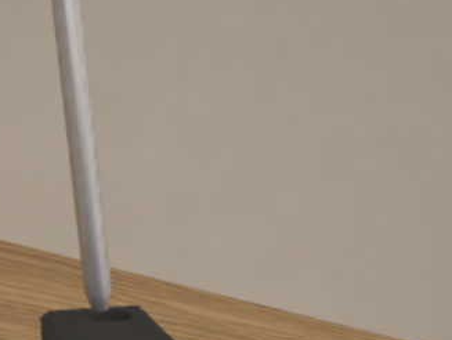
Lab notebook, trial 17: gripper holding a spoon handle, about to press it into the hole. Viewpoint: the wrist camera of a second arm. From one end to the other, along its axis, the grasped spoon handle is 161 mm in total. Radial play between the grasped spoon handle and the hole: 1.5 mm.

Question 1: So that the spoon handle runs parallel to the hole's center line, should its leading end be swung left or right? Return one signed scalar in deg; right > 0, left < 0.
-4
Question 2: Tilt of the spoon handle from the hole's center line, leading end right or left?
right
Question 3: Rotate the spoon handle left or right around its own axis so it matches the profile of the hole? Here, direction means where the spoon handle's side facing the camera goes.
right
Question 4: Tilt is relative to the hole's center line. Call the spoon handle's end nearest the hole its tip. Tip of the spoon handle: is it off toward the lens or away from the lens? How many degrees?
Away from the lens, 5°
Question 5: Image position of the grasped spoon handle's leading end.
(100, 308)
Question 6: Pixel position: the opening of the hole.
(110, 315)
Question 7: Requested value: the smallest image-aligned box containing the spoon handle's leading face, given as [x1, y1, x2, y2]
[92, 304, 108, 311]
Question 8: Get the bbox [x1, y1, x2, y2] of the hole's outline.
[88, 310, 132, 321]
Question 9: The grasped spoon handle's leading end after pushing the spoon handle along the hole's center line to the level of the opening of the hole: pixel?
(100, 316)
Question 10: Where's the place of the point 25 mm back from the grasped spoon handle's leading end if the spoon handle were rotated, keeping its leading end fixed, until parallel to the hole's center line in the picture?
(95, 176)
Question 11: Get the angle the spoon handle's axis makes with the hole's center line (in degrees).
7°
